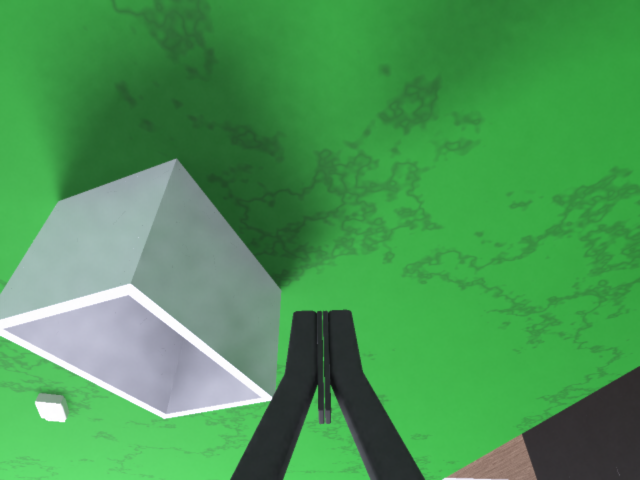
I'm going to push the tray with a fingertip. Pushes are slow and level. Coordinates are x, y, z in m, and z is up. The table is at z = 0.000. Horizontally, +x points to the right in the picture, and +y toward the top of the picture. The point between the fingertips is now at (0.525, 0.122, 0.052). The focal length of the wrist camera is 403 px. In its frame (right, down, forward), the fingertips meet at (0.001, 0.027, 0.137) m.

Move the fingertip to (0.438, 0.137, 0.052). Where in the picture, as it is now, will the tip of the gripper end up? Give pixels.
(43, 298)

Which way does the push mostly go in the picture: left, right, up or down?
left

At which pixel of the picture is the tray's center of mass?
(172, 294)

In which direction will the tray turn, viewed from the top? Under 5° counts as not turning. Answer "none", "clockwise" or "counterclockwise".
counterclockwise

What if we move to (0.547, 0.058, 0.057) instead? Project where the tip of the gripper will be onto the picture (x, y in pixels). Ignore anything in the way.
(370, 402)

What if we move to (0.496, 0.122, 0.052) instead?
(237, 321)

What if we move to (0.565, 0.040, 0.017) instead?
(394, 342)

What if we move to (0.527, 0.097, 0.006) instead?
(325, 261)

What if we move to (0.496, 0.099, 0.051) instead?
(247, 350)

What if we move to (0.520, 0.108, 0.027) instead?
(309, 285)

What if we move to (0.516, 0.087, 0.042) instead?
(301, 343)
